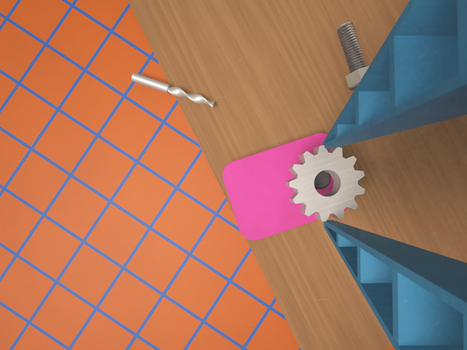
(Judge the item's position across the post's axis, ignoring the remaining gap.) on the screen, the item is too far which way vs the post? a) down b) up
a
